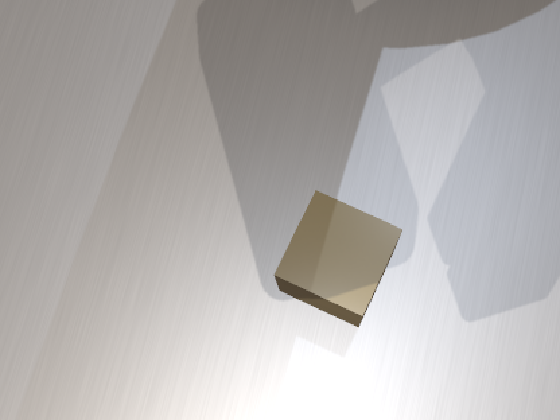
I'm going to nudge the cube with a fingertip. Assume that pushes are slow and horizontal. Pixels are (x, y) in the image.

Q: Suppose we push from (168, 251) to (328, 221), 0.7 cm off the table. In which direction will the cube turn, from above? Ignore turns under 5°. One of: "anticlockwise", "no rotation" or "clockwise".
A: clockwise
